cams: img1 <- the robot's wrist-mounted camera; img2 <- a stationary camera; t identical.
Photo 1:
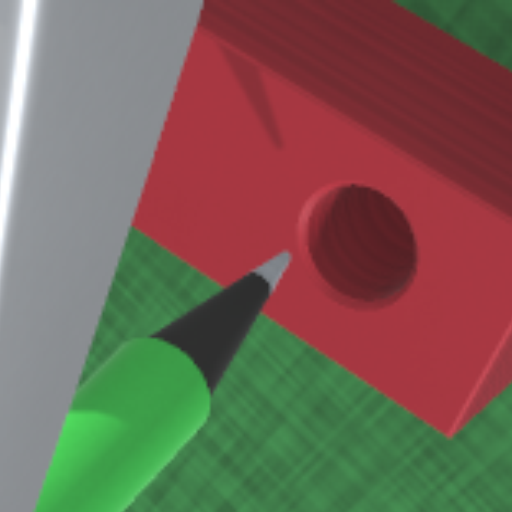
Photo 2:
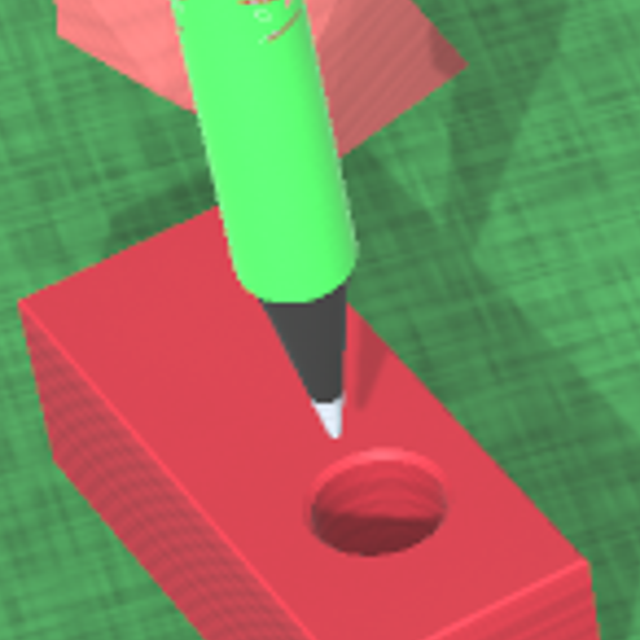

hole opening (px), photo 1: (356, 246)
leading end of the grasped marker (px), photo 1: (286, 256)
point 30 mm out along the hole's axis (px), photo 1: (214, 357)
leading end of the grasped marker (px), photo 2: (335, 433)
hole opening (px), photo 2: (377, 502)
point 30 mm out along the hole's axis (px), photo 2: (341, 295)
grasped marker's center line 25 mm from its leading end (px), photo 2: (300, 279)
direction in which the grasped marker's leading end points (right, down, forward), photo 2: [0.08, 0.57, 0.82]
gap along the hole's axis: 7 mm
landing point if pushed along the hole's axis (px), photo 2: (344, 479)
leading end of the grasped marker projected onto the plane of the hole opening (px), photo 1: (317, 232)

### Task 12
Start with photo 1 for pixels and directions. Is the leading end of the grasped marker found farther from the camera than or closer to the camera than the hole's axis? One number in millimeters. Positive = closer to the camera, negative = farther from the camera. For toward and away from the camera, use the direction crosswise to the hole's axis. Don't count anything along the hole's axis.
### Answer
-3

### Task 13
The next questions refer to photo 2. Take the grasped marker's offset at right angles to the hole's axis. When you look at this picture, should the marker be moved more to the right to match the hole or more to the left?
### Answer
right

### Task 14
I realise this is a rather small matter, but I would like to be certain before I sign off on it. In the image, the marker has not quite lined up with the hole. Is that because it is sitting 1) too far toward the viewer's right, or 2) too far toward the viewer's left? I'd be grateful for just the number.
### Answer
2

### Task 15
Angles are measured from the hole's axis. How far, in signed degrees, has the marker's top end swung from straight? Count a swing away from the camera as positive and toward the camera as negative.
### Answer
-6°
